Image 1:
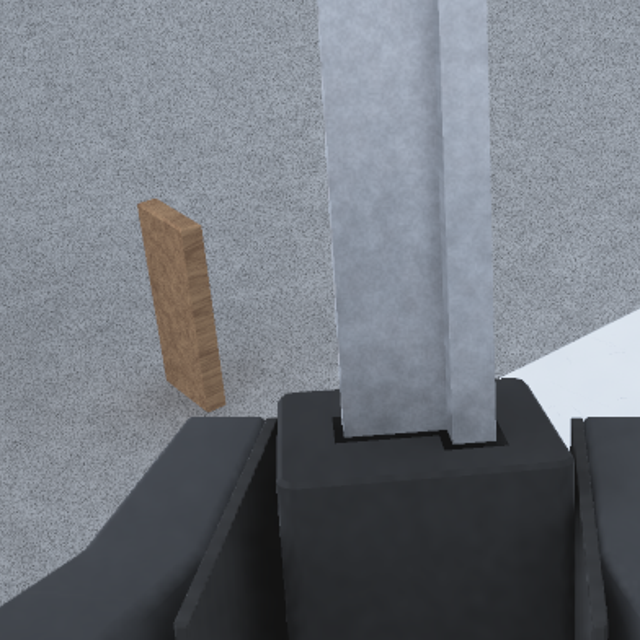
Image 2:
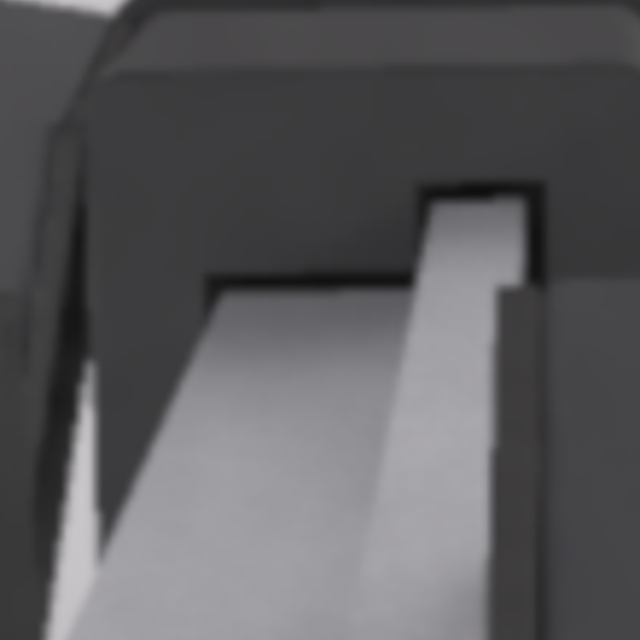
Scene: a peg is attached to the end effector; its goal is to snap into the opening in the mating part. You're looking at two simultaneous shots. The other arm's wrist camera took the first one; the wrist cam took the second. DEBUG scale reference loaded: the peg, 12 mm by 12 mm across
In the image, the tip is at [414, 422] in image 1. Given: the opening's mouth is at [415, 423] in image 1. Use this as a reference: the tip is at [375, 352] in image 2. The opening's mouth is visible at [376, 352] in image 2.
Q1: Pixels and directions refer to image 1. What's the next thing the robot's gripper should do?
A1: It's lined up and straight, so guide it straight in.
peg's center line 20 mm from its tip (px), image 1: [404, 185]
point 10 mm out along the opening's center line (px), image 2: [365, 401]
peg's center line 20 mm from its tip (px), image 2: [351, 456]
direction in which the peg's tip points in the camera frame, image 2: [0.00, -0.11, 0.99]
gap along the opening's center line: 0.1 mm
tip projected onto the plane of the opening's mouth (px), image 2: [375, 352]
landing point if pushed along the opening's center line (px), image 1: [414, 423]
